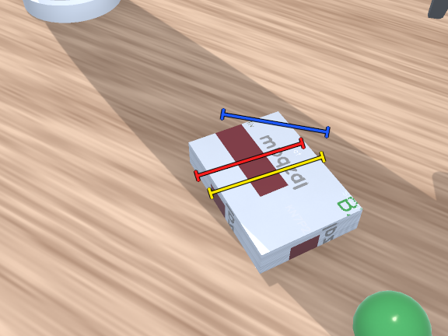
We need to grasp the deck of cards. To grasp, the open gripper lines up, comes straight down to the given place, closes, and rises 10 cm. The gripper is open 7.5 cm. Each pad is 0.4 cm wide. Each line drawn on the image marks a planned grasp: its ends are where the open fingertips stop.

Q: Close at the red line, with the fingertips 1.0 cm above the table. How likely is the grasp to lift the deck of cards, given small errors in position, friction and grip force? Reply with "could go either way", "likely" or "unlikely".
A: likely
